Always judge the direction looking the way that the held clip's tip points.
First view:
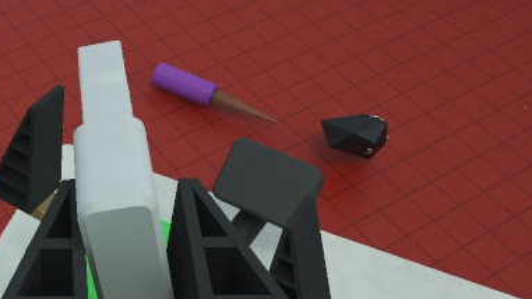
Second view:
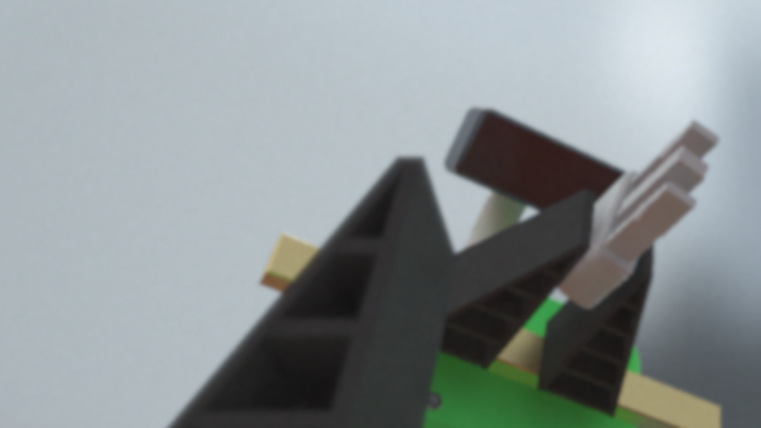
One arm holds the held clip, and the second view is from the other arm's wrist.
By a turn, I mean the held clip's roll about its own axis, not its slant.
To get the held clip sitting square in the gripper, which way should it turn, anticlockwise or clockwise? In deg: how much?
12 deg clockwise
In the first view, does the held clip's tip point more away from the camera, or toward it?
Away
